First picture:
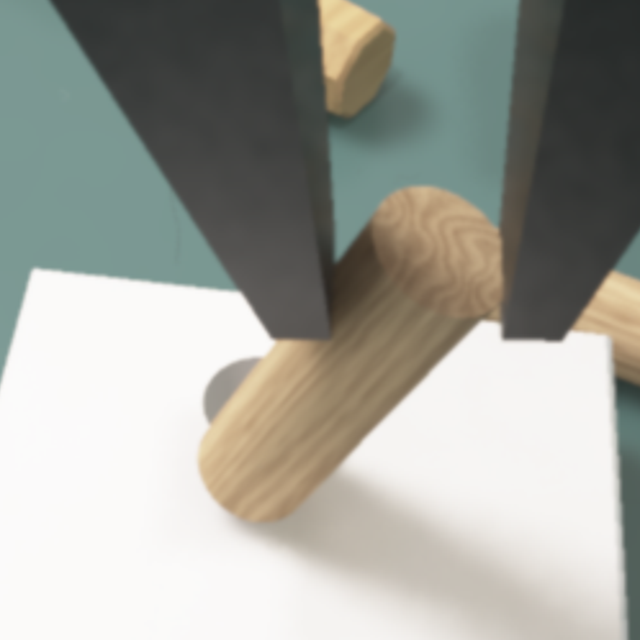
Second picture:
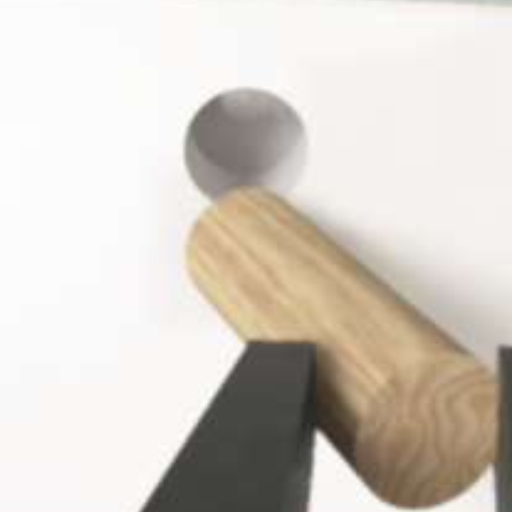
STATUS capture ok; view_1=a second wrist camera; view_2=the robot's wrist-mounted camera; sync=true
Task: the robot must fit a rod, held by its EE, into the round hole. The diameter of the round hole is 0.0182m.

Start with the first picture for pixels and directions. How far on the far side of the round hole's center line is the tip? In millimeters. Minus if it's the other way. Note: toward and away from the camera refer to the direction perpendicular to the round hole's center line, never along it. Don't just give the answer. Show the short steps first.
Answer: Tip at [254, 466], round hole at [260, 402]
Gap along the axis ≈ 3.1 mm
Pushed straight in, it lands at [253, 477]
Its miss has a component of 75.4 px toward the camera
Scale that way ≈ 5.47 px/mm
Offset = 75.4 / 5.47 = 13.8 mm
Final answer: -13.8
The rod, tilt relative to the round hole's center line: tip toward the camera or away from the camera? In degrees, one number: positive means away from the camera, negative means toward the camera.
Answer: 5
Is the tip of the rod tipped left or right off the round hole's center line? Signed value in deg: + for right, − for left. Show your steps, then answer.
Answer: Tip at [254, 466]
50 mm back along its center line: [403, 295]
If it were straight, that would be at [272, 241]
The difference has a component of 135.1 px right
At about 8.34 px/mm, that's 135.1 / 8.34 = 16.2 mm
Its back end leans asin(16.2 / 50) = 19° that way, so its tip points left
Final answer: -19
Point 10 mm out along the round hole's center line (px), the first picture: [264, 364]
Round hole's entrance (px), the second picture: [246, 149]
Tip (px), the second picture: [244, 247]
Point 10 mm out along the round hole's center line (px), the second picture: [246, 162]
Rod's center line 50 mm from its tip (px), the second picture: [391, 392]
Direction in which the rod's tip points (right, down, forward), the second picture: [-0.43, -0.21, 0.88]
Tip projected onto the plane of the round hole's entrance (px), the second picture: [244, 242]
